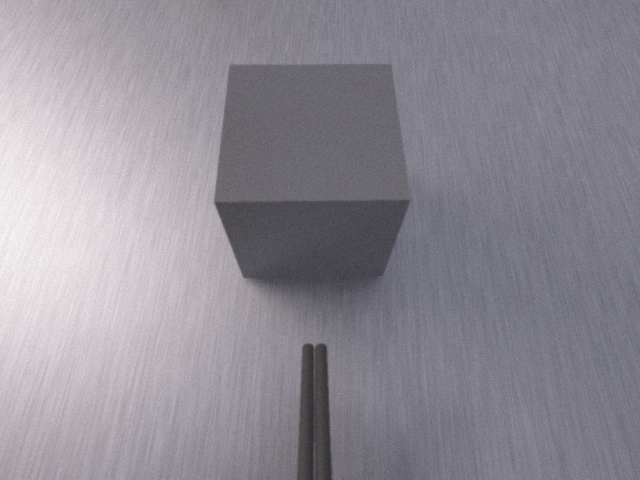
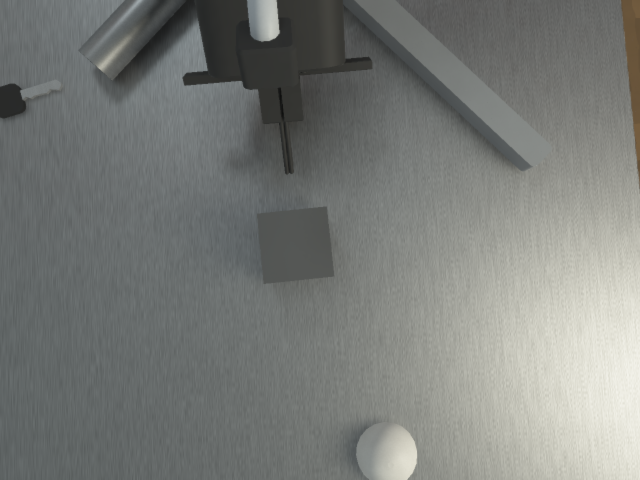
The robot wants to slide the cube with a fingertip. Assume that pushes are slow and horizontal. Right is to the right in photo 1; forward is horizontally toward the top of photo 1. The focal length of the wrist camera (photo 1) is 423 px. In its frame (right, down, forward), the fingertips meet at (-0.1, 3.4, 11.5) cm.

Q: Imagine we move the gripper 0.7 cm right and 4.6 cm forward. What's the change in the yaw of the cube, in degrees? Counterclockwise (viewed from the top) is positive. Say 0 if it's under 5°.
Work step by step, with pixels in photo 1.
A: The push goes from (314, 365) to (337, 218).
In photo 1, it goes mostly up.
The center of mass is at (312, 178). Projected to the push's height, it's at (312, 186).
The push's line passes right of the center of mass.
Pushing up, right of the center of mass, turns it counterclockwise.
Answer: 11

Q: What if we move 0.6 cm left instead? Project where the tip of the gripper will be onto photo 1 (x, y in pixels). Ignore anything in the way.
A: (292, 365)

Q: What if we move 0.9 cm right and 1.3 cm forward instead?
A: (344, 318)
